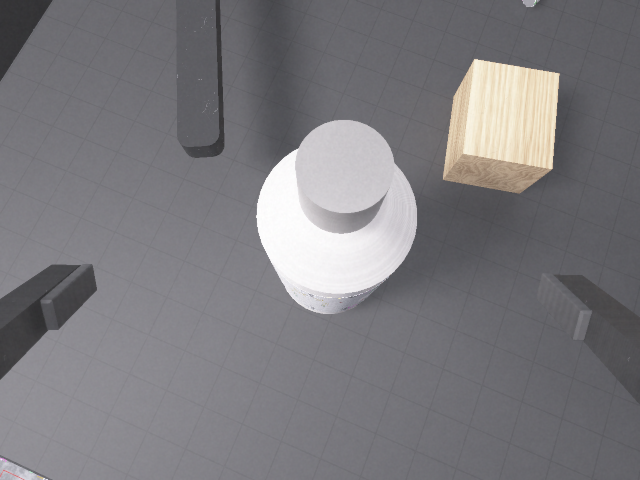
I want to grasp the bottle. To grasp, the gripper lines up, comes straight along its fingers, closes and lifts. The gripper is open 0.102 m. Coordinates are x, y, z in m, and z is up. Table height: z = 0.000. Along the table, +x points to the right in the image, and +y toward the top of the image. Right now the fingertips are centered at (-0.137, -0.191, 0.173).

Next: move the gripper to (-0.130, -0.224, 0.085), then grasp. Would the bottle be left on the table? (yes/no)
yes

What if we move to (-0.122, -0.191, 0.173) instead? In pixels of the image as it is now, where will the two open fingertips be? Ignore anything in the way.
(163, 276) and (605, 285)

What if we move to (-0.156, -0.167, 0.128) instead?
(110, 226) and (411, 232)

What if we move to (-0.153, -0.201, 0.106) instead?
(134, 329) and (411, 335)

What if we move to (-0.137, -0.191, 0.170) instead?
(102, 278) and (531, 287)

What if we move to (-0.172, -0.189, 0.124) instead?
(61, 293) and (365, 299)

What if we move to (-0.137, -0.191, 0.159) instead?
(121, 284) and (512, 292)

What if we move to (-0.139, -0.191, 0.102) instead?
(177, 304) and (444, 309)

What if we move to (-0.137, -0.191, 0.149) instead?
(135, 289) and (498, 296)
